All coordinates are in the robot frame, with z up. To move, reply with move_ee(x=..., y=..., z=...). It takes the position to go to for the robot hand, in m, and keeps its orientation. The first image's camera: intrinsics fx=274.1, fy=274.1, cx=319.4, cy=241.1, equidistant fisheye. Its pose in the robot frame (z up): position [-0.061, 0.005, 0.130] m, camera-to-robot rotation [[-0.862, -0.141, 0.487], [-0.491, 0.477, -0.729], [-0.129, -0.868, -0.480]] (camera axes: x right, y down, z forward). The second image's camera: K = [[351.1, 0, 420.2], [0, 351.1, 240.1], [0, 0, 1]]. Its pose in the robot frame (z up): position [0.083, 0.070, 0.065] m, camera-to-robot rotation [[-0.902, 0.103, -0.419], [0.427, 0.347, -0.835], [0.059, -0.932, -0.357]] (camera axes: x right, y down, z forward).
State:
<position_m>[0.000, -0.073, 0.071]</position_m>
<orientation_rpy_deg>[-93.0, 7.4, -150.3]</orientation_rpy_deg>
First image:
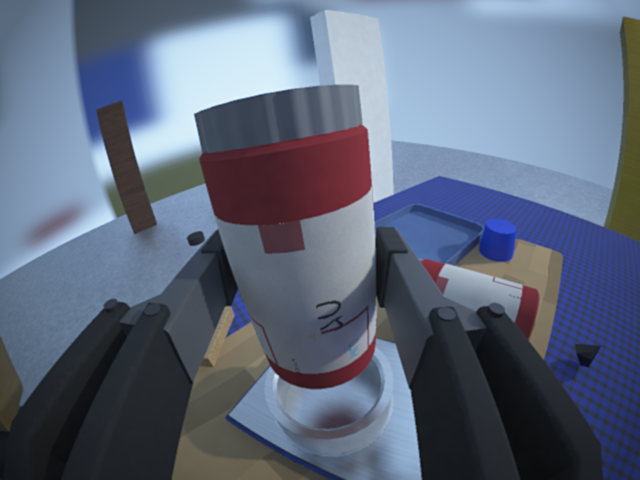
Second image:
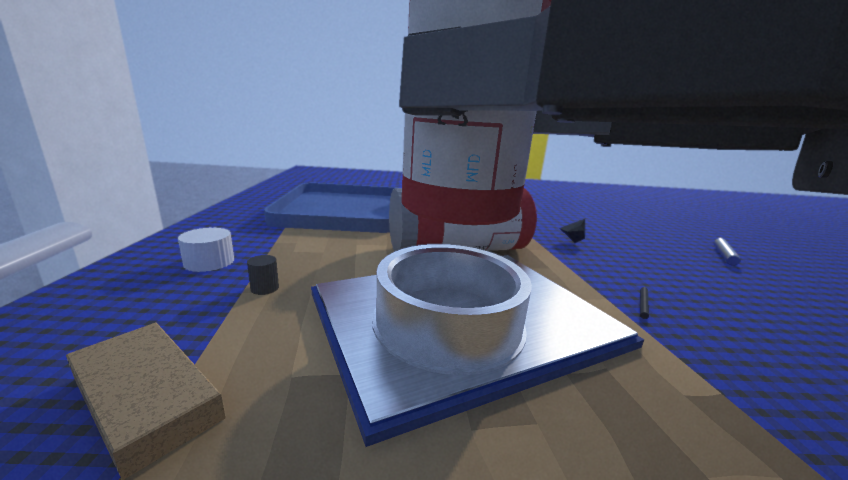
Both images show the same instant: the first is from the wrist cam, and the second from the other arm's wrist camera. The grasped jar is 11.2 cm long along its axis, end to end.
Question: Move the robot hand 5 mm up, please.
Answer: move_ee(x=0.000, y=-0.073, z=0.076)
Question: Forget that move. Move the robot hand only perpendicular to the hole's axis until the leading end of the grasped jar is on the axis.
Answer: move_ee(x=0.000, y=-0.073, z=0.071)
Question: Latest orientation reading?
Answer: [-93.0, 7.4, -150.3]
